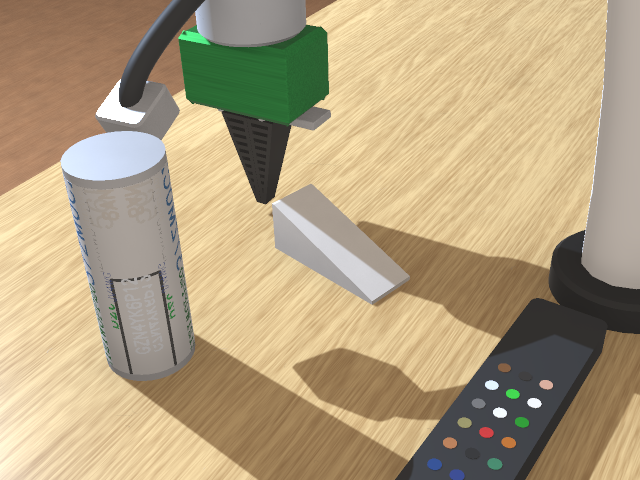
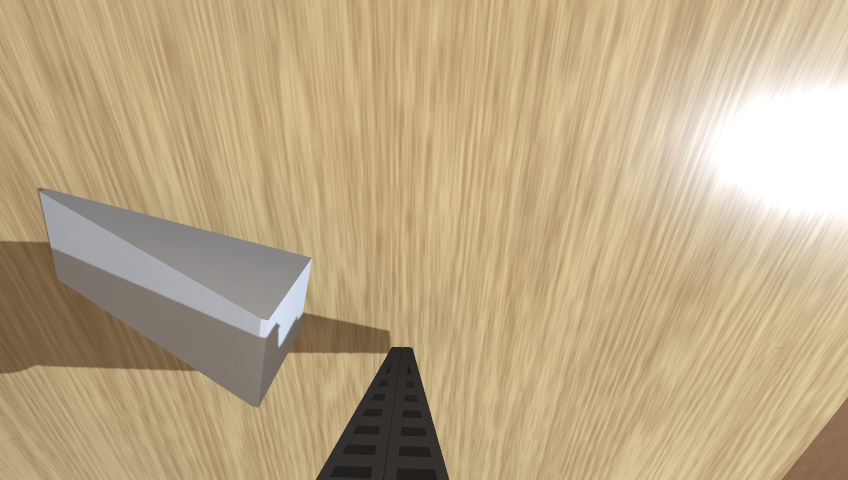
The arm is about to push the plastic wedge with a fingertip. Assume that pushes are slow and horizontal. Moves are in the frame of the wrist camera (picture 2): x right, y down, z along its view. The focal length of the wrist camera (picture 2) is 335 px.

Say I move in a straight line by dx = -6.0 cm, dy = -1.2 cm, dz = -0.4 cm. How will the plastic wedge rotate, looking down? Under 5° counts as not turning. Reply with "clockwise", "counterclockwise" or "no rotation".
clockwise

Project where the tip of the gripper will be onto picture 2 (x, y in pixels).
(249, 332)

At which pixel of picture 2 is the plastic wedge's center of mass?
(200, 293)

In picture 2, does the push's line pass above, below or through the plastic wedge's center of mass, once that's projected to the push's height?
Below it

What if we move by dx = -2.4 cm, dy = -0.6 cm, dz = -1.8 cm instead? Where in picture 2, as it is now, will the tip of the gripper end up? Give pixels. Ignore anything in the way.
(331, 360)

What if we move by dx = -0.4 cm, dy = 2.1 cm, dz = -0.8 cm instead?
(389, 419)
